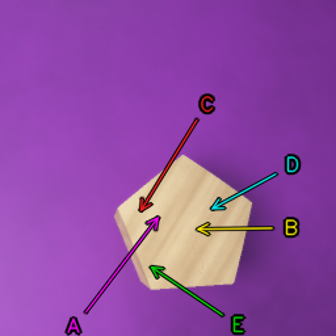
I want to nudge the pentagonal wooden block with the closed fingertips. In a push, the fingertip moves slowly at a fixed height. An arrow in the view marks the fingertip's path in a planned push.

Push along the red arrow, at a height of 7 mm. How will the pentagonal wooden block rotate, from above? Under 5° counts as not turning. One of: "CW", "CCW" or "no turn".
CCW
